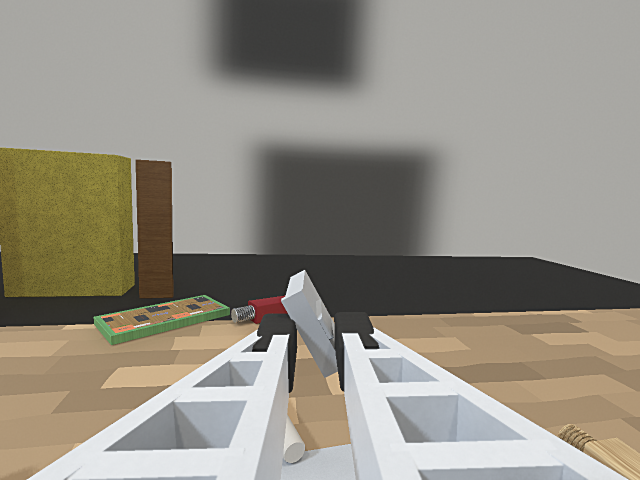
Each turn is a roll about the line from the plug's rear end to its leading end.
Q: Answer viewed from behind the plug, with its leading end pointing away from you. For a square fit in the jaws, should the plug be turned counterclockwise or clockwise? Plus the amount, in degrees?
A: Clockwise, 27.1°
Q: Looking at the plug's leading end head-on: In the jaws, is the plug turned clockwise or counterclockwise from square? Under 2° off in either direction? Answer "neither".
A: Clockwise
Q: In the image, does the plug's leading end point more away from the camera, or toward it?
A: Away
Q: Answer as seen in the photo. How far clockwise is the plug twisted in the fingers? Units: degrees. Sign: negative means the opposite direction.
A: -27.1
